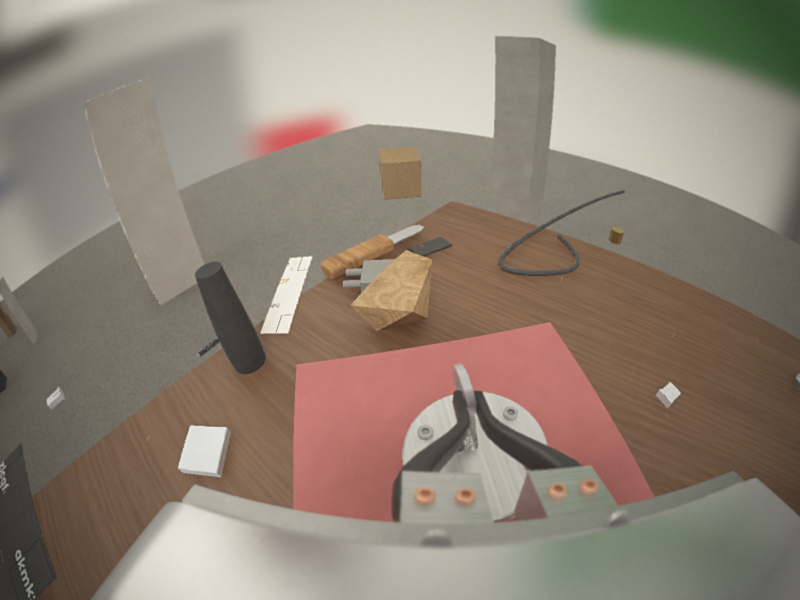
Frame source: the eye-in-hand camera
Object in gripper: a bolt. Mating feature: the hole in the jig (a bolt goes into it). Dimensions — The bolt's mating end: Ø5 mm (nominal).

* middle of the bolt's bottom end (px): (472, 446)
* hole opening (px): (458, 445)
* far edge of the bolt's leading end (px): (473, 442)
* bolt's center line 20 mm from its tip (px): (467, 412)
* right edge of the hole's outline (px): (465, 447)
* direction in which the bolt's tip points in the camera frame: [0.23, 0.90, 0.38]
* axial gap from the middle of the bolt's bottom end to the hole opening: 0.9 mm
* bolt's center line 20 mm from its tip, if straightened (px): (479, 422)
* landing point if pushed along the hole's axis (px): (472, 447)
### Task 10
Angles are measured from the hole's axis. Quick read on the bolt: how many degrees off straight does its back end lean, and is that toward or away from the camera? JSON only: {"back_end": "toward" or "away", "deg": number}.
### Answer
{"back_end": "away", "deg": 11}
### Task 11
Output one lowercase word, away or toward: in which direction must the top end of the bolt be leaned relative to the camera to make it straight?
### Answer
toward
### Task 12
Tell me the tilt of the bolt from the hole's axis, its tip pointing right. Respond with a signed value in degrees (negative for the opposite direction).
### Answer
14
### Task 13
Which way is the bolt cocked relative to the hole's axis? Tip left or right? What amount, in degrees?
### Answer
14 degrees right
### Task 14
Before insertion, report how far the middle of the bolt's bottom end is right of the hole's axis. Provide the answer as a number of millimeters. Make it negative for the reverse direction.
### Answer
5.9
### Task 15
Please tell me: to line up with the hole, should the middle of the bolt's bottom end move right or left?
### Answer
left
